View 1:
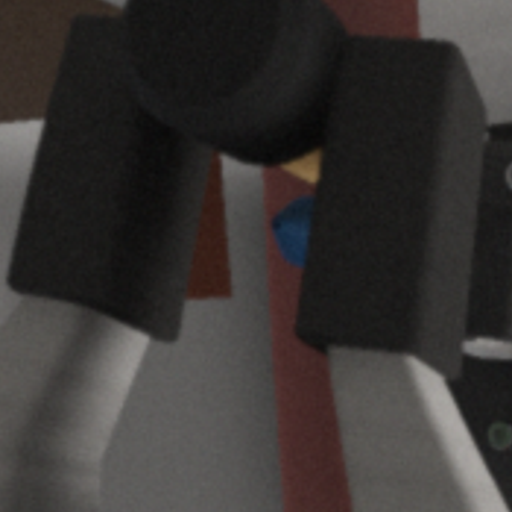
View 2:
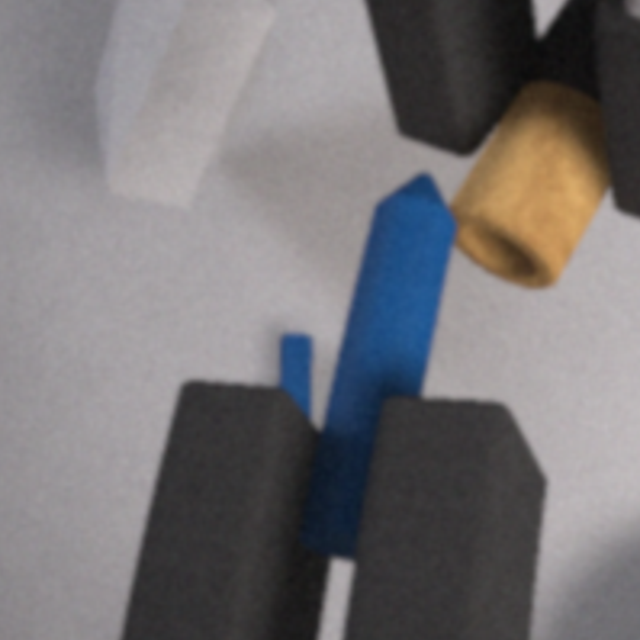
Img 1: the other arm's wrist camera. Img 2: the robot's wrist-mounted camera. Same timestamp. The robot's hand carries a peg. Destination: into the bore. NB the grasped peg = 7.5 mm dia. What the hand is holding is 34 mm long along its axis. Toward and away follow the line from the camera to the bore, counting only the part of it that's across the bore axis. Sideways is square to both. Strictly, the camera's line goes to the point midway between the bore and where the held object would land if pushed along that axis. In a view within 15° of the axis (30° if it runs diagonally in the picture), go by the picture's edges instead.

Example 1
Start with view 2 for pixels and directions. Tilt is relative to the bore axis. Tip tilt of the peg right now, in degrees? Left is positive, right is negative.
+16°

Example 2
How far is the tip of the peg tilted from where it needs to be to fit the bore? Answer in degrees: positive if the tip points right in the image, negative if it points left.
-16°

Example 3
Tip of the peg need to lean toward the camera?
Yes

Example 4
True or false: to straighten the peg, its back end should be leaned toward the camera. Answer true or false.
false

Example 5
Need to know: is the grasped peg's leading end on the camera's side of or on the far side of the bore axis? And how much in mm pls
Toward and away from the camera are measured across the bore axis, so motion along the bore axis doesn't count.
camera's side, 6.8 mm

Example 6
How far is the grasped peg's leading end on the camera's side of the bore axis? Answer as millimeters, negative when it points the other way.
6.8
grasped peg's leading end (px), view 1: [276, 223]
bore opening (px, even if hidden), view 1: [331, 122]
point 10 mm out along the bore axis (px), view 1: [359, 143]
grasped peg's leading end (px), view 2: [425, 177]
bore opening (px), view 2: [497, 252]
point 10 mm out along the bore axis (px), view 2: [446, 340]
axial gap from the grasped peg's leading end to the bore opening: 0.4 mm
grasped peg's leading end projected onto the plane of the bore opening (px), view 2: [428, 173]
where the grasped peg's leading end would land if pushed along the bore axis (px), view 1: [274, 222]
